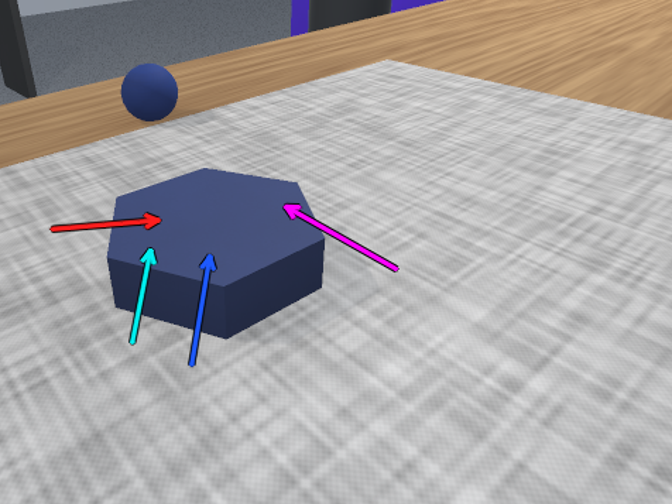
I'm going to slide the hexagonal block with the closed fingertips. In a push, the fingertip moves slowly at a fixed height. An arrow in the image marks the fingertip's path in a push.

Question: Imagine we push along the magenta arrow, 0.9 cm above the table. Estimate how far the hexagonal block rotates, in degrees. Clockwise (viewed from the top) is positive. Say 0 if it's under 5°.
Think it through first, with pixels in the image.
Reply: The push goes from [396, 268] to [286, 206].
In the image, it goes mostly left.
The center of mass is at [213, 240].
The push's line passes above the center of mass.
Pushing left, above the center of mass, turns it counterclockwise.
Answer: -22
